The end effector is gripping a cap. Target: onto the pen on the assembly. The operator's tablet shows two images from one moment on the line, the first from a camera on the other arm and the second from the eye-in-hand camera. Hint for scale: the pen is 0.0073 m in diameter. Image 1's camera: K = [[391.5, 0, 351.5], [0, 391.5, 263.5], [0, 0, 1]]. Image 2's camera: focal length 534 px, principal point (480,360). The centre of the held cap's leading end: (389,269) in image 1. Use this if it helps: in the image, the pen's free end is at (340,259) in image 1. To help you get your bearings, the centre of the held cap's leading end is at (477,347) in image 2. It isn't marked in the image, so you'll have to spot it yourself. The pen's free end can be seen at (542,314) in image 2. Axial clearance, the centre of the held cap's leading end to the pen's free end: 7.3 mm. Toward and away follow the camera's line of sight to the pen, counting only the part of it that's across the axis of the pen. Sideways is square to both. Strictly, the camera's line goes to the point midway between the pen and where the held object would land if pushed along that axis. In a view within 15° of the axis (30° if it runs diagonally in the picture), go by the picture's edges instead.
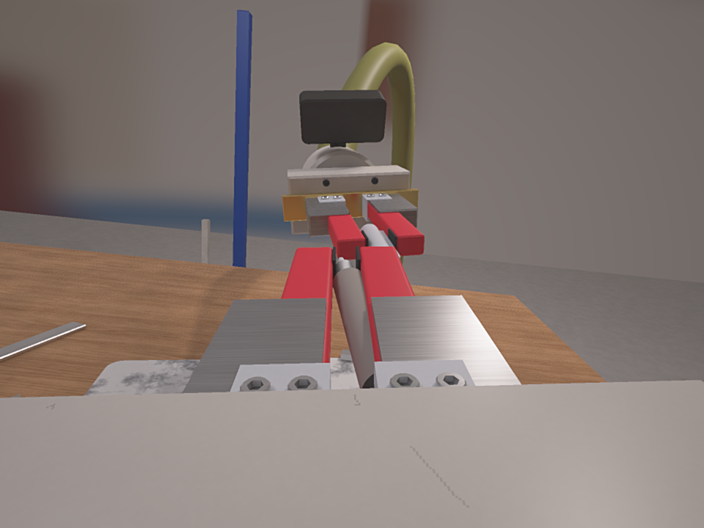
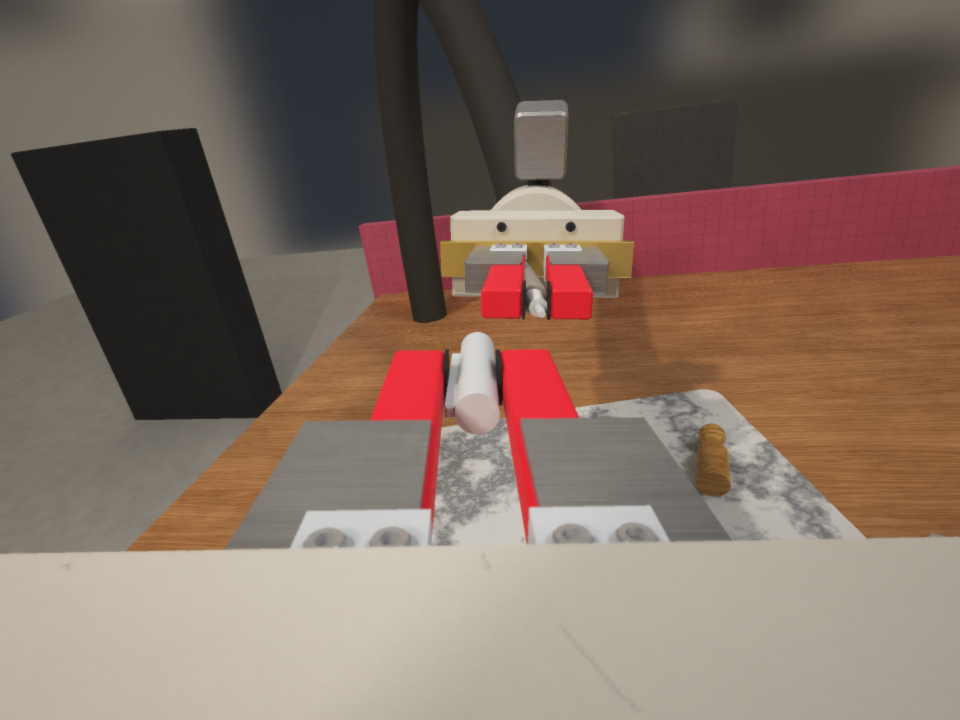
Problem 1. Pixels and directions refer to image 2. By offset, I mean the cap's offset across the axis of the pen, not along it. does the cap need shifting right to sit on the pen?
yes
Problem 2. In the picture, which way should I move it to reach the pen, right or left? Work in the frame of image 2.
right
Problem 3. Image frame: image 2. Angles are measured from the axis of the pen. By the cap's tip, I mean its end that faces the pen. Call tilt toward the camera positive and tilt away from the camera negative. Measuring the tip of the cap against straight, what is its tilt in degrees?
-2°
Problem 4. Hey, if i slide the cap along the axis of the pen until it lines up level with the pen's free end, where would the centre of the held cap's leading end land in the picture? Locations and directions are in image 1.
(393,276)
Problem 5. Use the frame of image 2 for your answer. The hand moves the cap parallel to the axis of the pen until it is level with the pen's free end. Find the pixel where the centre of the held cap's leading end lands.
(476,340)
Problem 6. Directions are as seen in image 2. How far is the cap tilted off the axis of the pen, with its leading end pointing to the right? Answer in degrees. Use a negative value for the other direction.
1
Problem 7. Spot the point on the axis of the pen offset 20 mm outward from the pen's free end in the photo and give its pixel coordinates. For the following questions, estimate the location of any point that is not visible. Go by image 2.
(551,332)
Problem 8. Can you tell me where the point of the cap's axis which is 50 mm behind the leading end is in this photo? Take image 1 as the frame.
(369,233)
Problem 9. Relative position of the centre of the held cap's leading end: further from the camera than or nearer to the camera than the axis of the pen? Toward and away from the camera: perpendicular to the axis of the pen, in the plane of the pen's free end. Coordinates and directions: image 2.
Further
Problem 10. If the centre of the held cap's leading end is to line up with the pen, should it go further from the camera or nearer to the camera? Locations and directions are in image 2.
Nearer
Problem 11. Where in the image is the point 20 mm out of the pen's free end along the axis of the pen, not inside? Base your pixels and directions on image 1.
(335,244)
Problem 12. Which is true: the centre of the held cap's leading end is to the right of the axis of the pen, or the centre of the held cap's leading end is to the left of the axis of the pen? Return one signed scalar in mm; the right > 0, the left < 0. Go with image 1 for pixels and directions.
16
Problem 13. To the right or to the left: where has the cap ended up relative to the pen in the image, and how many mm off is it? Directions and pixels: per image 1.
To the right, 16 mm
